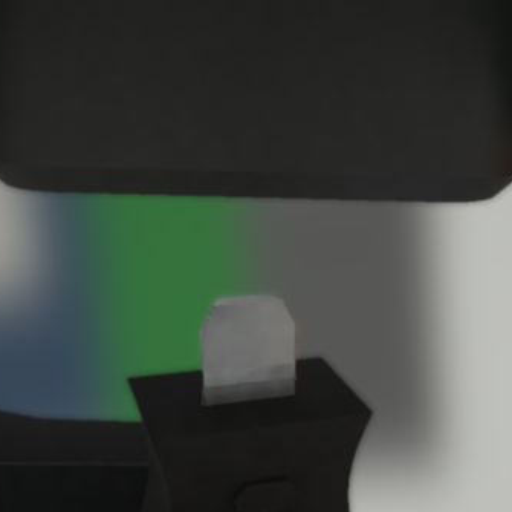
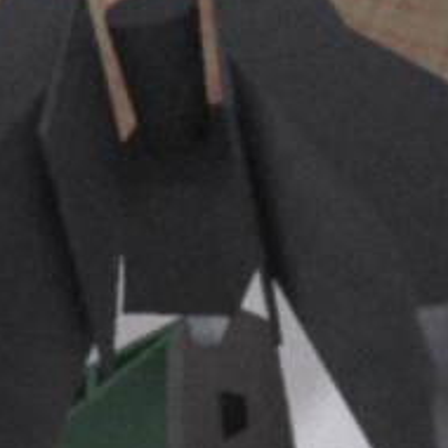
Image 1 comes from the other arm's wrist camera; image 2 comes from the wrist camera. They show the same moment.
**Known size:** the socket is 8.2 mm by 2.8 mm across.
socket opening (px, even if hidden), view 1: [218, 181]
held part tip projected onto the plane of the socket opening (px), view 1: [244, 182]
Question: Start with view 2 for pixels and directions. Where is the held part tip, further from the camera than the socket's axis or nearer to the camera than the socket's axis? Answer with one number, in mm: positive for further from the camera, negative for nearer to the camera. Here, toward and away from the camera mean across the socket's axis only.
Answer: 1.9
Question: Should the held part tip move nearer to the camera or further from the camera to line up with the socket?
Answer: nearer
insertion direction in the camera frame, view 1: [0.04, -0.90, -0.43]
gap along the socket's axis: 9.0 mm
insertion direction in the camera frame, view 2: [0.19, 0.93, 0.31]
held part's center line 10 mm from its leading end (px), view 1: [246, 413]
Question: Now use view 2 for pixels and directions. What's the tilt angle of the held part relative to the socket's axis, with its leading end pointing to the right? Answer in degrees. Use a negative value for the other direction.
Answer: -0.4
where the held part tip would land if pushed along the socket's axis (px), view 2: [230, 400]
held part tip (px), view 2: [216, 331]
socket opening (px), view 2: [233, 411]
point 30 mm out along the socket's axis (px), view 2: [182, 166]
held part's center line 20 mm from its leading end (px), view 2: [183, 167]
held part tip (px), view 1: [245, 299]
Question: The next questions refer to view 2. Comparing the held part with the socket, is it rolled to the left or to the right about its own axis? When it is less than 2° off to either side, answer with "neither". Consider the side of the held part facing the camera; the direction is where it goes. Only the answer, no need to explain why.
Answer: left
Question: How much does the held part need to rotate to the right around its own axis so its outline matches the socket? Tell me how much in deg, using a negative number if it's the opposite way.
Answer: 18.4
